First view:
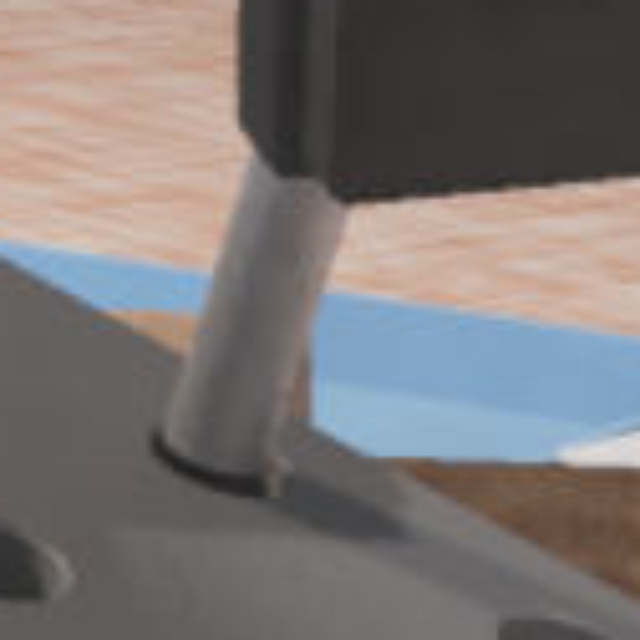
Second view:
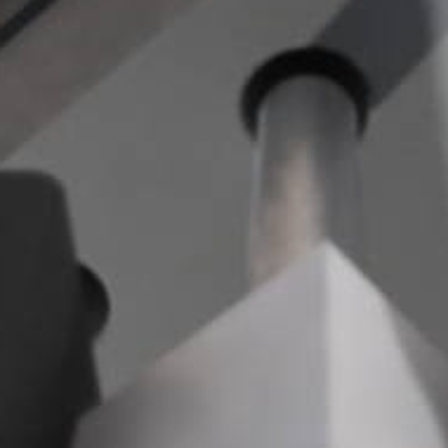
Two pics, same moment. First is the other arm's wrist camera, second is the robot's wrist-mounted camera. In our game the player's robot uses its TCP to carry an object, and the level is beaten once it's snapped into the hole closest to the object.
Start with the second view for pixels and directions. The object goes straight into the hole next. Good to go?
Yes. It's lined up and straight, so guide it straight in.
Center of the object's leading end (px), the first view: [213, 455]
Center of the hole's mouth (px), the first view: [221, 459]
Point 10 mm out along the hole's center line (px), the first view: [270, 307]
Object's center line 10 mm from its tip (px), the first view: [261, 303]
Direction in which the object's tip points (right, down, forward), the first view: [-0.32, 0.82, 0.47]
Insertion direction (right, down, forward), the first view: [-0.33, 0.82, 0.47]
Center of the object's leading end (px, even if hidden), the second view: [307, 116]
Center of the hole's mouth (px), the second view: [308, 107]
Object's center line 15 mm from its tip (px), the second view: [307, 238]
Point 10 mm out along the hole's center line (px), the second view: [308, 182]
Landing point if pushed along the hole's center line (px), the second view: [307, 115]
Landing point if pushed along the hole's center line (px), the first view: [212, 458]
